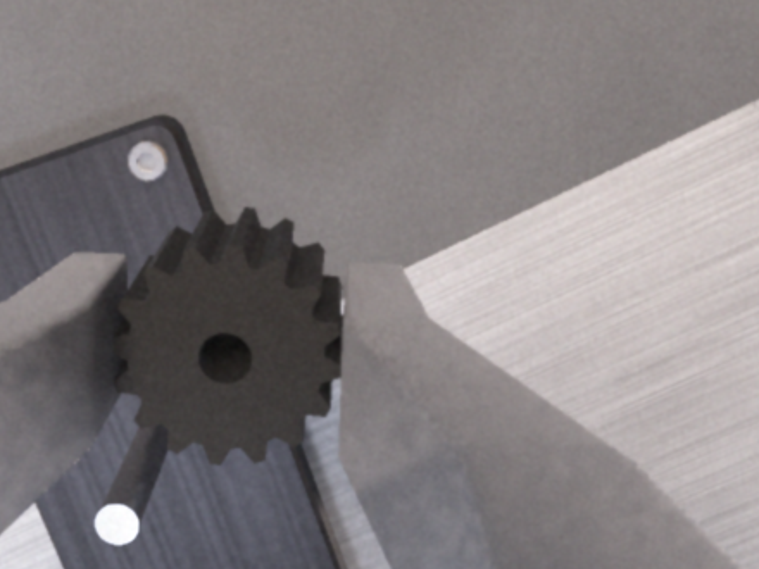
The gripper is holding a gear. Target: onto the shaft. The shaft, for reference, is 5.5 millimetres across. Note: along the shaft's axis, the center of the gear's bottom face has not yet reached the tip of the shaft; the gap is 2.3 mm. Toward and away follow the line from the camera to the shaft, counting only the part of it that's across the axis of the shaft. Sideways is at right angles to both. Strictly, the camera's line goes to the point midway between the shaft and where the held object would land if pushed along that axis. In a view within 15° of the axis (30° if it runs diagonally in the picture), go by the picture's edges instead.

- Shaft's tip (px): [116, 524]
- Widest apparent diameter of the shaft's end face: 43 px
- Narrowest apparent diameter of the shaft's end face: 38 px
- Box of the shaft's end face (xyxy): [95, 505, 138, 543]
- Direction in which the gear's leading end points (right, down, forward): [0.06, -0.29, 0.96]
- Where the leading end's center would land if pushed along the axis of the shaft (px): [242, 302]
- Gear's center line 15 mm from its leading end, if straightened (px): [226, 348]
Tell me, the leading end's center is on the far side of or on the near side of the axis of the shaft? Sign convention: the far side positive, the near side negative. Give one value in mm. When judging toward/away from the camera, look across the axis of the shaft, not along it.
-34
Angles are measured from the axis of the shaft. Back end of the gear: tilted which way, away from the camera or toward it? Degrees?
Away from the camera, 2°
